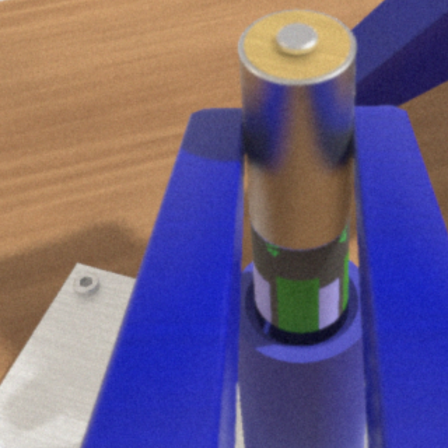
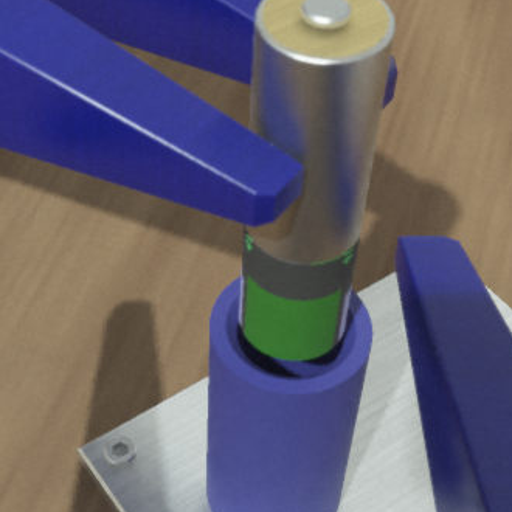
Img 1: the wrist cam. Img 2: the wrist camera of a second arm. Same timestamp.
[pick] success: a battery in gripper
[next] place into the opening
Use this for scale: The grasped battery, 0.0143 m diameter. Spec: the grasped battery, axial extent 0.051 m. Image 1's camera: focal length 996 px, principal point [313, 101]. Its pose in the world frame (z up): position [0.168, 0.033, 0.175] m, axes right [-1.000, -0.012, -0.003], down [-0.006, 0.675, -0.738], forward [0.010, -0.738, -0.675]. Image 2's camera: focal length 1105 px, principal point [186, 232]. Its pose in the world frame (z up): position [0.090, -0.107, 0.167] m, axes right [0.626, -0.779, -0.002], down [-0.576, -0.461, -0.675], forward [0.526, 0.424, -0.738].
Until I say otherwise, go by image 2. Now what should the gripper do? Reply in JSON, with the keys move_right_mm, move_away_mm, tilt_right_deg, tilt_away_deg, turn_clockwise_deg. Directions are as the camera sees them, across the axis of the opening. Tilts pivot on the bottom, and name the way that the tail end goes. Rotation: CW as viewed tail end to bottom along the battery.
{"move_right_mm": 0.0, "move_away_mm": 0.0, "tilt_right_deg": 0, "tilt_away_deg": 0, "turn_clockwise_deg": 0}
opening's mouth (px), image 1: [301, 300]
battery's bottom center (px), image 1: [301, 294]
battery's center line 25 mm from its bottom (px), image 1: [299, 184]
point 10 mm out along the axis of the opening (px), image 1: [301, 260]
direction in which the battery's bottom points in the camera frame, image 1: [0.00, 0.74, 0.67]
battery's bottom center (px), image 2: [291, 319]
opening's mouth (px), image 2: [290, 326]
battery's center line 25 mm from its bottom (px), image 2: [306, 189]
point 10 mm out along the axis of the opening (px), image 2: [296, 278]
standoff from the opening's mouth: 2 mm
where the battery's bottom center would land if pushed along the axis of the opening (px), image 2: [291, 326]
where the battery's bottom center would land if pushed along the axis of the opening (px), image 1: [301, 300]
